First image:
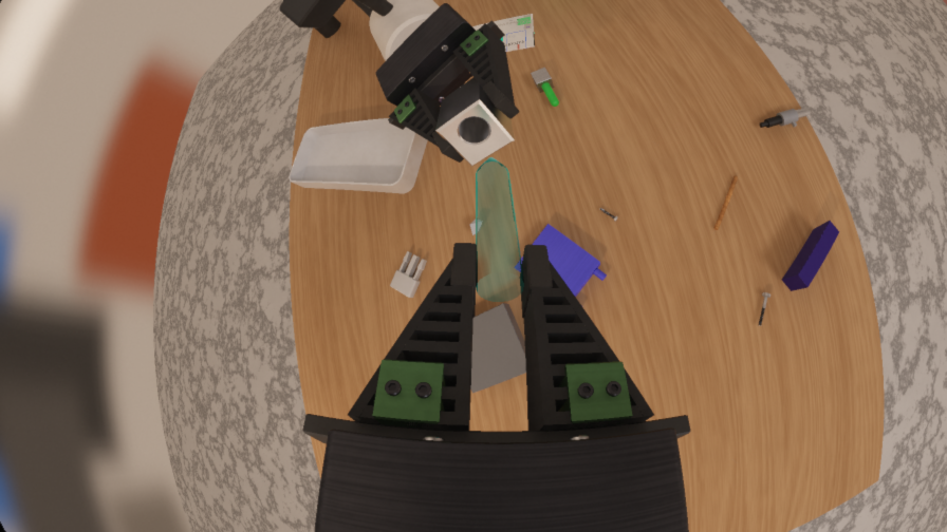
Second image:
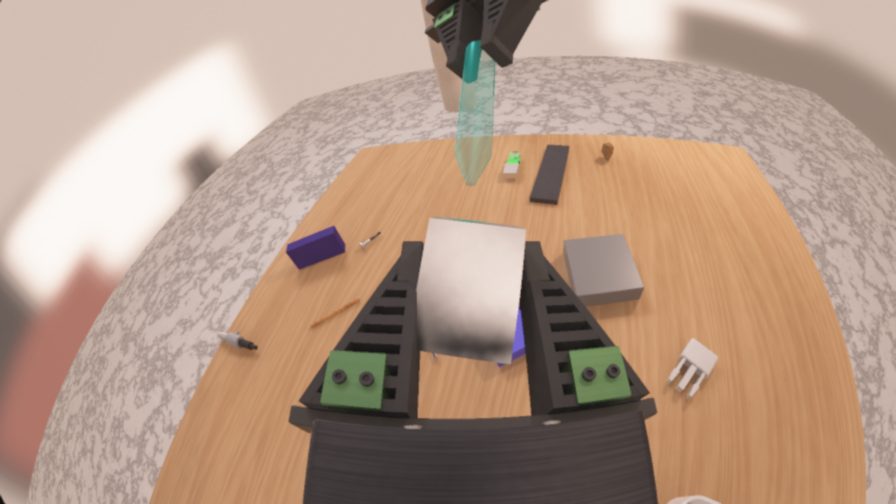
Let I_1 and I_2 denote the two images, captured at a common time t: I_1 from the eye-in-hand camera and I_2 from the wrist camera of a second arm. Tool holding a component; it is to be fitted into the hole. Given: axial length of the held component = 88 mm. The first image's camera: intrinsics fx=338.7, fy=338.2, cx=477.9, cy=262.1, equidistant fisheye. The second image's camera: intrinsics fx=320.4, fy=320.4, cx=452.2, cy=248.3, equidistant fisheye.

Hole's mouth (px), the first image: (474, 130)
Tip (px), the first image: (491, 160)
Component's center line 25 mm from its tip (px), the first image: (493, 186)
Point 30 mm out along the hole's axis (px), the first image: (473, 158)
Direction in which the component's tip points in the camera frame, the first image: [-0.01, -0.74, 0.67]
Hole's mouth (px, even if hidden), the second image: (473, 232)
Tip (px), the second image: (470, 184)
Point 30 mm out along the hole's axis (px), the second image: (482, 167)
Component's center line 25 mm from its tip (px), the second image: (474, 137)
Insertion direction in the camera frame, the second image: [-0.15, 0.95, -0.27]
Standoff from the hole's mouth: 26.0 mm
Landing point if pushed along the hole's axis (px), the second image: (462, 238)
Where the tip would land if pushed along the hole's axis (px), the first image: (489, 136)
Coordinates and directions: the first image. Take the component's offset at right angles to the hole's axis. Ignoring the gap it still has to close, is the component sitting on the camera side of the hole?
No
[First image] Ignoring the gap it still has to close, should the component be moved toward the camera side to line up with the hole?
Yes
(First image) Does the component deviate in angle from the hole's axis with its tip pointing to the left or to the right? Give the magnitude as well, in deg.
1 degree left
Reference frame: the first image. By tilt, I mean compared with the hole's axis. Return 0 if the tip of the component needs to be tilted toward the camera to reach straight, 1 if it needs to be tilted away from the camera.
0
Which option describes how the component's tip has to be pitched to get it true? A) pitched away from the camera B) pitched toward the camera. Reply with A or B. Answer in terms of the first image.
B
